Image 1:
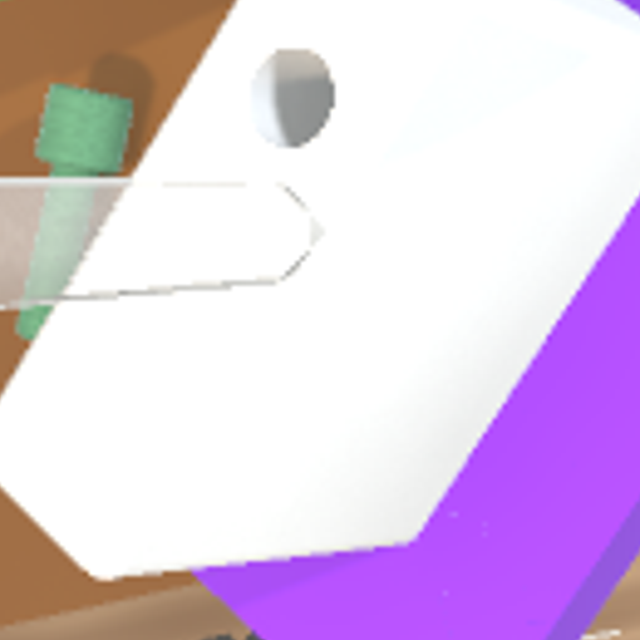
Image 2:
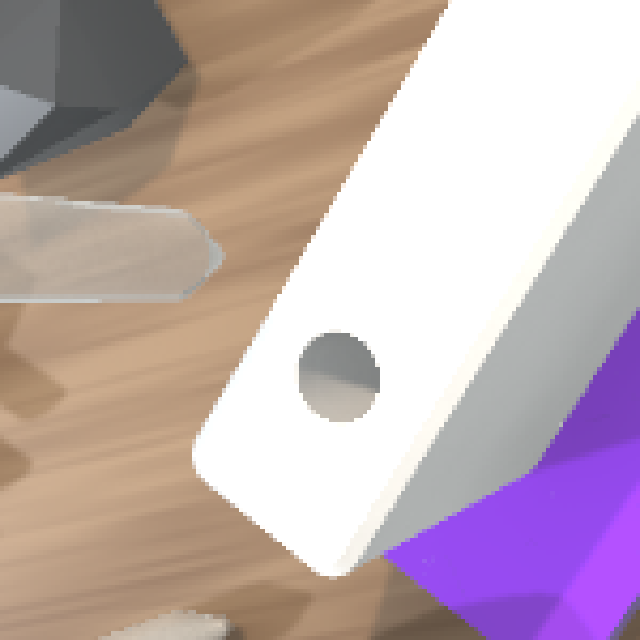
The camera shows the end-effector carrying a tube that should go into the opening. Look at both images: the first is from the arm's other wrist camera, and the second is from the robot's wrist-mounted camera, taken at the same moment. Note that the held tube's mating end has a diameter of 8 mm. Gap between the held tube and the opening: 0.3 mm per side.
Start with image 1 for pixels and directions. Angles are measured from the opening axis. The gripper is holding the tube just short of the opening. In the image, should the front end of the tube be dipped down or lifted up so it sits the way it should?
down
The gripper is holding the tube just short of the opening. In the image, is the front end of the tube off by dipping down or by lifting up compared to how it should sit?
up
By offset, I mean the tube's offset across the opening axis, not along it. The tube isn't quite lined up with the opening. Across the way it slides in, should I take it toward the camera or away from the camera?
away
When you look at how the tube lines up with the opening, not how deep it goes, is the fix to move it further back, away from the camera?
Yes
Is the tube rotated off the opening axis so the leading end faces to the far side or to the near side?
Far side
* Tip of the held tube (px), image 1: (313, 230)
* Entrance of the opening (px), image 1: (290, 97)
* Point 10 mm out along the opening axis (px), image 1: (221, 80)
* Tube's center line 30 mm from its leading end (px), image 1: (75, 240)
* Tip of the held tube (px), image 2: (214, 256)
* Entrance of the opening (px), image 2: (337, 377)
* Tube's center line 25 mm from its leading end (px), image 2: (42, 249)
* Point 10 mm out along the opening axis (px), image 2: (288, 393)
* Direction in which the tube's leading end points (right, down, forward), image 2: [0.41, 0.03, 0.91]
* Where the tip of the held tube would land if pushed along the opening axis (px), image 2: (257, 250)
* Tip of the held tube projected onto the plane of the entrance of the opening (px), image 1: (367, 238)
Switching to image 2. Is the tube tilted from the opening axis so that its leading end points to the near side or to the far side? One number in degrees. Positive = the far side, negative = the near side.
-1
